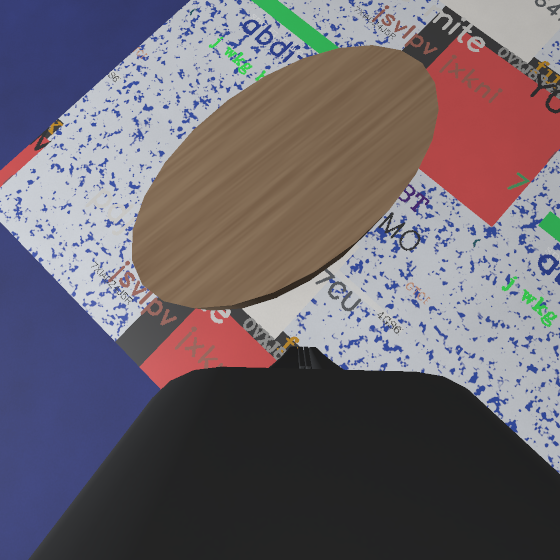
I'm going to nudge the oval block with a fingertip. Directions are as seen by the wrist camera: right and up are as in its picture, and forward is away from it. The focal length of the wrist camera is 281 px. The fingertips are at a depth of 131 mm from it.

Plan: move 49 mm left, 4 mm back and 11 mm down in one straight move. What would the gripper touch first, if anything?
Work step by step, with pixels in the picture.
Path of the gripper's tip: (302, 361) to (193, 390)
Height above the table: 10 mm to 14 mm
Nothing is in the way.
Answer: Nothing

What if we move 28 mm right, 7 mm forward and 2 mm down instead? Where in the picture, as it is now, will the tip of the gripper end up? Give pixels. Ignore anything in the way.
(357, 360)

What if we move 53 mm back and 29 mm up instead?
(317, 311)

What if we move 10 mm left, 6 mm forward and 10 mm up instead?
(280, 338)

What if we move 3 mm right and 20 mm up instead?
(308, 318)

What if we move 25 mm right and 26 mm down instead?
(356, 417)

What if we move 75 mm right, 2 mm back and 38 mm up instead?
(466, 280)

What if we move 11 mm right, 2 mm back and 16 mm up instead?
(327, 328)
